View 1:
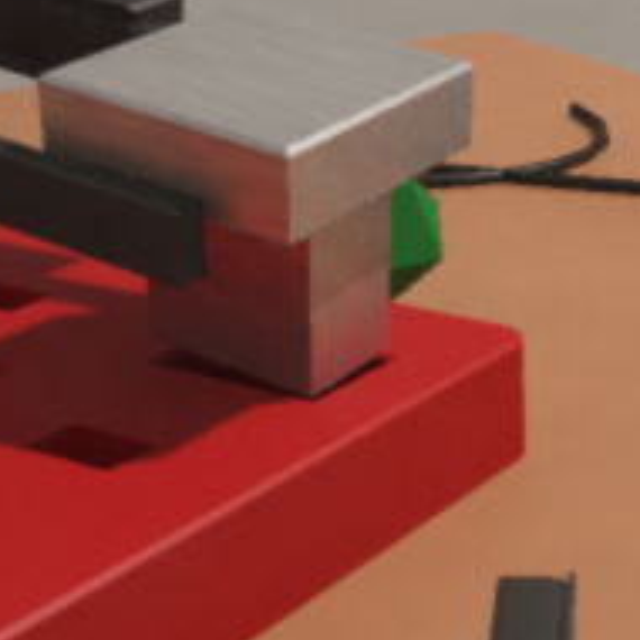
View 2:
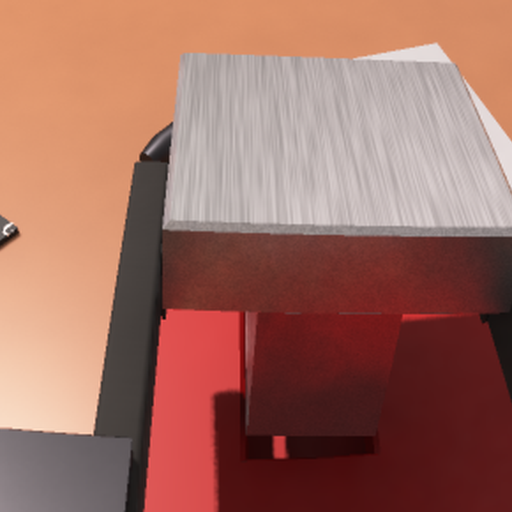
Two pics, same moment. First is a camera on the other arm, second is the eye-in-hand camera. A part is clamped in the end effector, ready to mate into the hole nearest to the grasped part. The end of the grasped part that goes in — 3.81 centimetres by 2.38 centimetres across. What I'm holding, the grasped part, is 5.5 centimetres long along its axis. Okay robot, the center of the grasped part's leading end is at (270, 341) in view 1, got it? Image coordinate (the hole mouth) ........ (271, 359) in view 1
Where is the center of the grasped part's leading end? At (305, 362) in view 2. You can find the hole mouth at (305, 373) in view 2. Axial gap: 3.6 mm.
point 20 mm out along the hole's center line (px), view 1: (264, 258)
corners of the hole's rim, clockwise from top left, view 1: (149, 360), (234, 322), (392, 357), (312, 399)
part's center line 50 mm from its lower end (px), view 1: (262, 92)
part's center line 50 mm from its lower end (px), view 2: (332, 153)
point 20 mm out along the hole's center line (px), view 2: (306, 310)
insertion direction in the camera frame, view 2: [0.06, 0.82, 0.58]
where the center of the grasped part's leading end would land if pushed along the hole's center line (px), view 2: (305, 373)
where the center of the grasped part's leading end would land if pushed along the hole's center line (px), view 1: (271, 359)
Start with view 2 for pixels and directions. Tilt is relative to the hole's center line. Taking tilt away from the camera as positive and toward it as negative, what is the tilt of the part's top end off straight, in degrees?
+7°
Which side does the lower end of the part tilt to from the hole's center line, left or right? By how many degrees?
left, 5°
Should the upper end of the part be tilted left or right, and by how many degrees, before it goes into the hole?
Left, 5 degrees
